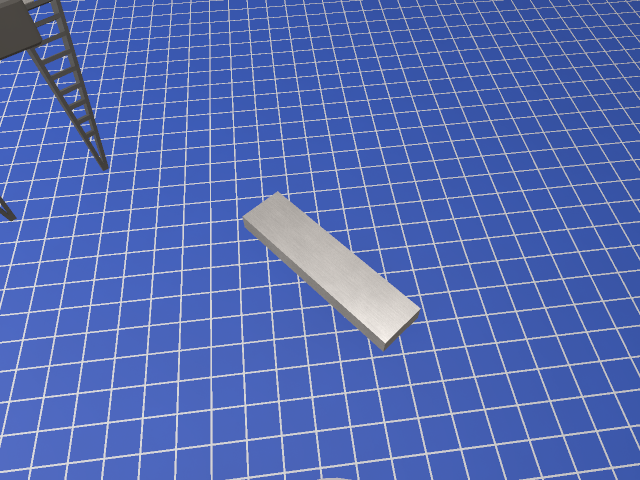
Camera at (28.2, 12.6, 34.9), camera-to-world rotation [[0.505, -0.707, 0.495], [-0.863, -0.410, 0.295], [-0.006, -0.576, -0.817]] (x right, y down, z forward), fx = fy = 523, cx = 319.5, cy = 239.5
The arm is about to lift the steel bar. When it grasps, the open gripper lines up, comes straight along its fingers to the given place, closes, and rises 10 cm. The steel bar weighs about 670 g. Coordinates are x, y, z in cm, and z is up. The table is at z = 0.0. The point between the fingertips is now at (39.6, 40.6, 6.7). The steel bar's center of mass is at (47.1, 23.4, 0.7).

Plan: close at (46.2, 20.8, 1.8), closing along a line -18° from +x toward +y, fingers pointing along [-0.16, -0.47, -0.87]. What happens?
The fingers miss it, and close on air.
